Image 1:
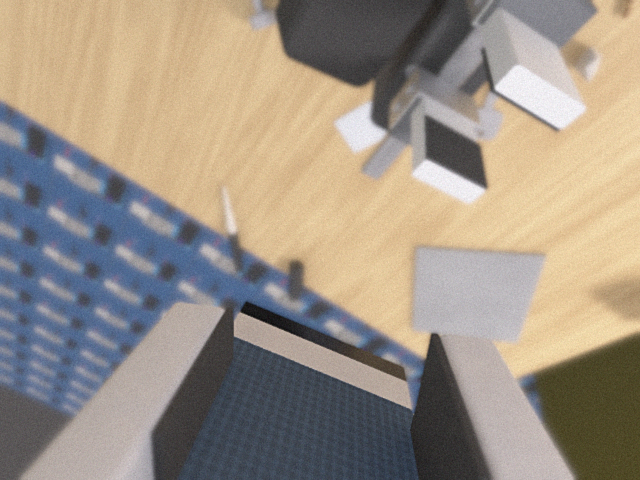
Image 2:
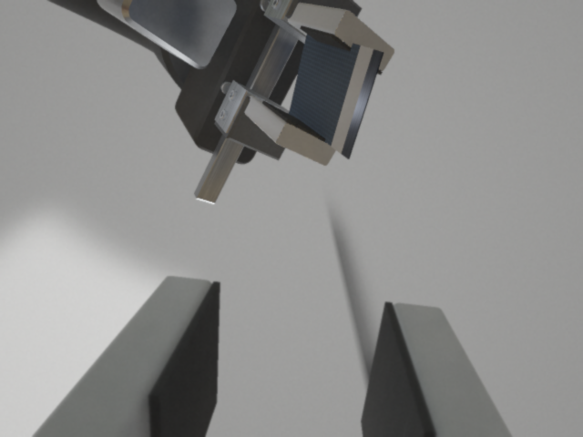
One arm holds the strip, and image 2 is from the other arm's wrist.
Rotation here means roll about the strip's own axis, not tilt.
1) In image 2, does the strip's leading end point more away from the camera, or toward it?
Toward

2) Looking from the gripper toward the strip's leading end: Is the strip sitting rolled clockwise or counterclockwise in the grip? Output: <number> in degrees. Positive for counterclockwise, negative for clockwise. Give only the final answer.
-18
